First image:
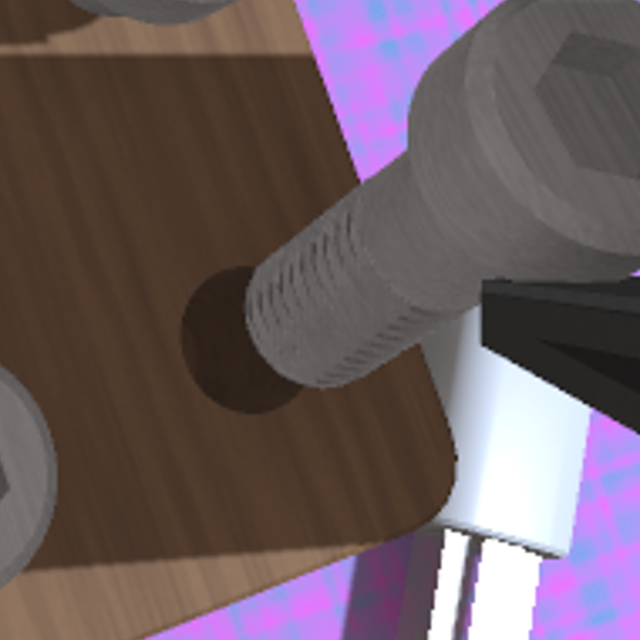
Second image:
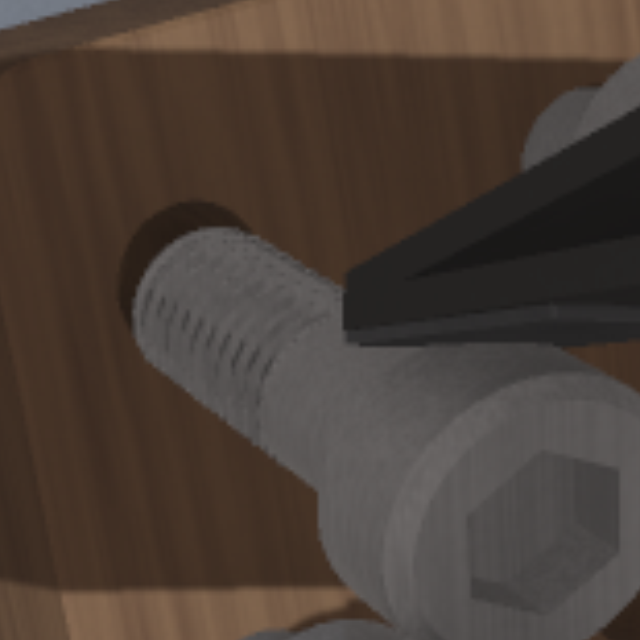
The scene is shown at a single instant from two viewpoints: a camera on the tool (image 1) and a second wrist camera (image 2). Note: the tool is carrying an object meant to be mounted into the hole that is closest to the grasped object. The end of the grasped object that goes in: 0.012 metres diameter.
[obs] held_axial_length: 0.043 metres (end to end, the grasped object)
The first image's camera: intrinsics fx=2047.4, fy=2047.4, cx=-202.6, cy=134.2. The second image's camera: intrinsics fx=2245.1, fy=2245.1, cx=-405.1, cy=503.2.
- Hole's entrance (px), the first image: (249, 339)
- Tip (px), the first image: (310, 320)
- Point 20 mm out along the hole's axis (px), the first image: (369, 317)
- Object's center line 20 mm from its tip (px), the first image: (432, 233)
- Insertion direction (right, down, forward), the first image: [-0.23, 0.18, 0.96]
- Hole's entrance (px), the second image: (191, 281)
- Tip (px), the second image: (204, 301)
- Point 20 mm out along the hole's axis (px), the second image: (330, 305)
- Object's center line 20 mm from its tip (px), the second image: (341, 395)
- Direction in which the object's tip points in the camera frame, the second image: [-0.21, -0.39, 0.90]
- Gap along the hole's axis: 6.5 mm
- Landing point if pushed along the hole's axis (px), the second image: (163, 293)
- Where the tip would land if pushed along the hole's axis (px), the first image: (273, 327)

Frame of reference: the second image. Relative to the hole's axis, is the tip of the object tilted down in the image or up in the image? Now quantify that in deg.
12.6° up

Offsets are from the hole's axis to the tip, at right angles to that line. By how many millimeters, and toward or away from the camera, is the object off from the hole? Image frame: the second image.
2.1 mm toward the camera.

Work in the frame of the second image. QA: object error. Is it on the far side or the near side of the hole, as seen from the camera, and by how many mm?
Near side, 2.1 mm

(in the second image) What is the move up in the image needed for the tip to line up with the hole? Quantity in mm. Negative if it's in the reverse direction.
1.3

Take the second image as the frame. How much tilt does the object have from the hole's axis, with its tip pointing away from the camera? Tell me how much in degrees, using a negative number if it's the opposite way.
-2.0

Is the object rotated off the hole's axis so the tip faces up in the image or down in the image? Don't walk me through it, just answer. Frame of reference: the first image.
Down
